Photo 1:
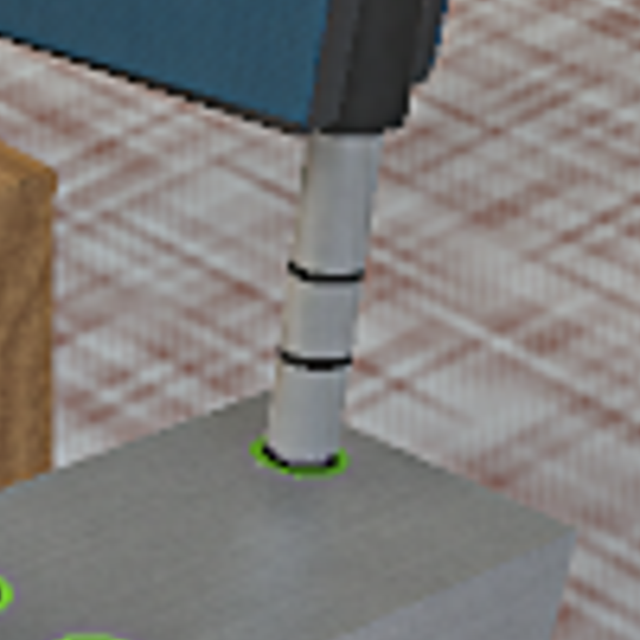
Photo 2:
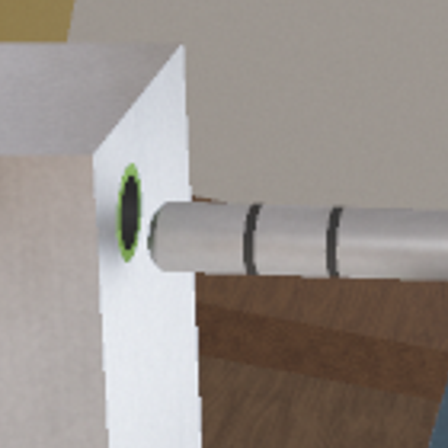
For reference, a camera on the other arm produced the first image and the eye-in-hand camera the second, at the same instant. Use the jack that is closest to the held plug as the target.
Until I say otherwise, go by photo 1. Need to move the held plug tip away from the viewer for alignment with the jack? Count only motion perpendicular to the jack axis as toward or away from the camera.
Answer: Yes
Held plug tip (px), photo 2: (154, 235)
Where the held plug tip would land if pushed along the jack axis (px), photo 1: (297, 472)
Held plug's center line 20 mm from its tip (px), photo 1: (331, 232)
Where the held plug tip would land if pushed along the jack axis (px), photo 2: (136, 235)
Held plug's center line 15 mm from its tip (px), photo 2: (316, 241)
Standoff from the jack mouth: 1.7 mm
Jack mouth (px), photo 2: (129, 212)

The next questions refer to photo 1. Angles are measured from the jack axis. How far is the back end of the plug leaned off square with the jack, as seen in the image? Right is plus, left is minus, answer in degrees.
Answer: -3°

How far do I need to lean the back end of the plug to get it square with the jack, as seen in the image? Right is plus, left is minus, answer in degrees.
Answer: 3°
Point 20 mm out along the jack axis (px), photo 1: (342, 239)

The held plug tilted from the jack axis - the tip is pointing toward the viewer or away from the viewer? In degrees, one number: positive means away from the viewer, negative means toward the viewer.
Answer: -1
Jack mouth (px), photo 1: (299, 455)
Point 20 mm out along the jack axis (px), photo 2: (350, 212)
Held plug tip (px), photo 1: (300, 455)
